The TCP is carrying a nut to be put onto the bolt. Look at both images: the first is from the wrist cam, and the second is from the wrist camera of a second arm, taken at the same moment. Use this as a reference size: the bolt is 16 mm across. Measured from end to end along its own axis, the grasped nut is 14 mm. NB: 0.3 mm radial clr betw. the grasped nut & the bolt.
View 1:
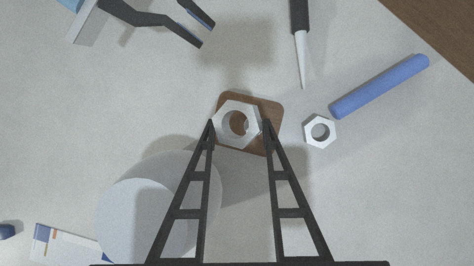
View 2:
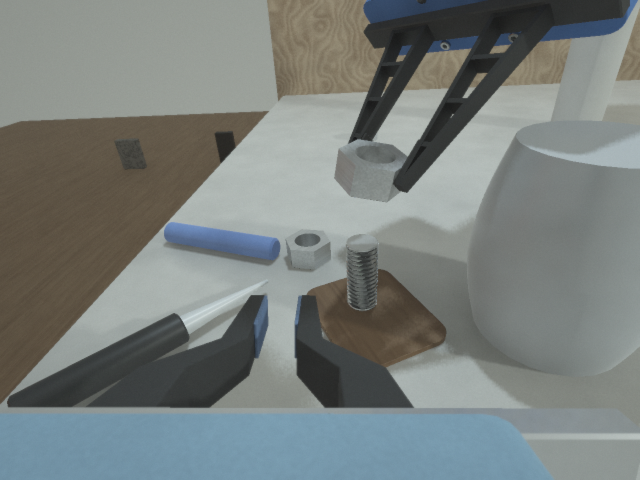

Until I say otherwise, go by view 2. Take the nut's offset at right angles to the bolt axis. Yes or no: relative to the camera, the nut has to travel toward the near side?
No
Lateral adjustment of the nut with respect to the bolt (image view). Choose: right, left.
Left
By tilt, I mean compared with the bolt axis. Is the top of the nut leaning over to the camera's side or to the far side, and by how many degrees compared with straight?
To the camera's side, 5 degrees.
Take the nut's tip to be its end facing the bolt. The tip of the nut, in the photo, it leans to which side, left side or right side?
left
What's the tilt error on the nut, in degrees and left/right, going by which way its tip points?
10° left
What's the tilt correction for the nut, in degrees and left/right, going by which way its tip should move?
10° right
